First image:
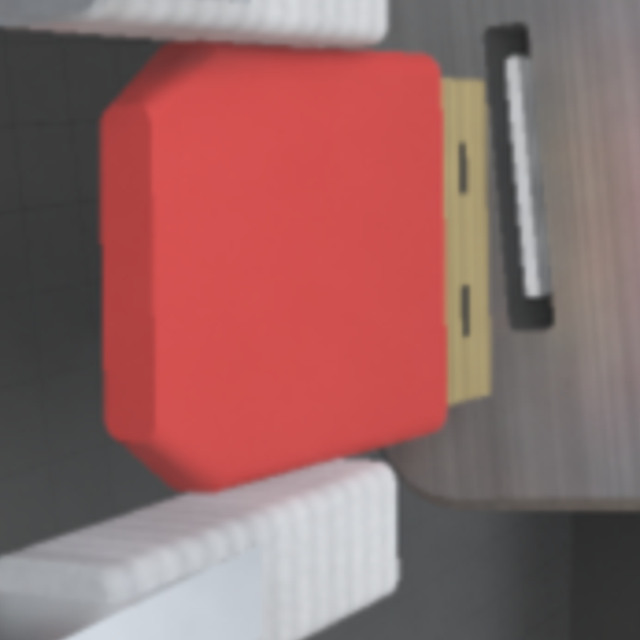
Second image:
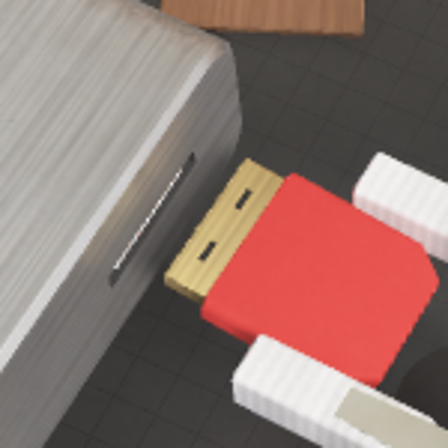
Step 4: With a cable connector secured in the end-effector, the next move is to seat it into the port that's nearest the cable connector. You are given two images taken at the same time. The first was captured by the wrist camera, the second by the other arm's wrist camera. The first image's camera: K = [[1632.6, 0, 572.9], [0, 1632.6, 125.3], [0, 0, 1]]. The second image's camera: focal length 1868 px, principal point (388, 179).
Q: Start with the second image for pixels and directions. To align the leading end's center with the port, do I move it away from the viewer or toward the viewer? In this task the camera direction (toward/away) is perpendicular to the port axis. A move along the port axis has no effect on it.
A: Toward

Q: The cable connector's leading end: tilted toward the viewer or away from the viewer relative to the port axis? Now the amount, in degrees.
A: Toward, 6°

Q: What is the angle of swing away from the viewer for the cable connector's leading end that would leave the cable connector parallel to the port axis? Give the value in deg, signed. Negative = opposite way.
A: +6

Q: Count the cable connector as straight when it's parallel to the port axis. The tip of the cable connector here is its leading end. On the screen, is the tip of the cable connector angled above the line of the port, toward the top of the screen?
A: Yes

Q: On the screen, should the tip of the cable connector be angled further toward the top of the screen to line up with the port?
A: No

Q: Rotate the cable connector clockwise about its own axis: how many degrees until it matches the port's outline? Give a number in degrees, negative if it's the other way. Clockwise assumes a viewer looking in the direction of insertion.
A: -4

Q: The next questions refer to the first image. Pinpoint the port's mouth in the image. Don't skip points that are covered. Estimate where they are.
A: (518, 177)

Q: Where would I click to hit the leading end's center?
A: (470, 237)

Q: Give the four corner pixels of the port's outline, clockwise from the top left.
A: (482, 27), (528, 20), (556, 329), (509, 332)

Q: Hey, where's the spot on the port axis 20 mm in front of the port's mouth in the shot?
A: (416, 184)

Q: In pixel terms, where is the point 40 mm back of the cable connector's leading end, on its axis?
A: (149, 270)

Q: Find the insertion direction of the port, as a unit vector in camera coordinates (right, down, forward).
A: [0.40, 0.00, 0.92]

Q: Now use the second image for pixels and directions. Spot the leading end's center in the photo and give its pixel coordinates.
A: (205, 219)

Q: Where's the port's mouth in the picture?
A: (153, 219)

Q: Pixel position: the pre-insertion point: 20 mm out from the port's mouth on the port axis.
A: (249, 266)

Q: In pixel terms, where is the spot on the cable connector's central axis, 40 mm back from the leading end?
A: (398, 328)

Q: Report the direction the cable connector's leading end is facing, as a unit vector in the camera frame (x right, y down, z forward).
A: [-0.87, -0.48, 0.12]

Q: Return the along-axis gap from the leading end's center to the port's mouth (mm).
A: 8 mm

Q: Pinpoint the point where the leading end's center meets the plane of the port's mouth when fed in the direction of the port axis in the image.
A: (168, 201)

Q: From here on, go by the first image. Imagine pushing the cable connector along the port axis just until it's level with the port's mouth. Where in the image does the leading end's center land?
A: (507, 231)

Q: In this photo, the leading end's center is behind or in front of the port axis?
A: Behind

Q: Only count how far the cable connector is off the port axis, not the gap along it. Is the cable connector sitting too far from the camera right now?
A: Yes

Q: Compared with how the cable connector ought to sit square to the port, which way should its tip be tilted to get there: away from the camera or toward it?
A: Away from the camera

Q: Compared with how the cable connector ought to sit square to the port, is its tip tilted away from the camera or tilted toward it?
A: Toward it
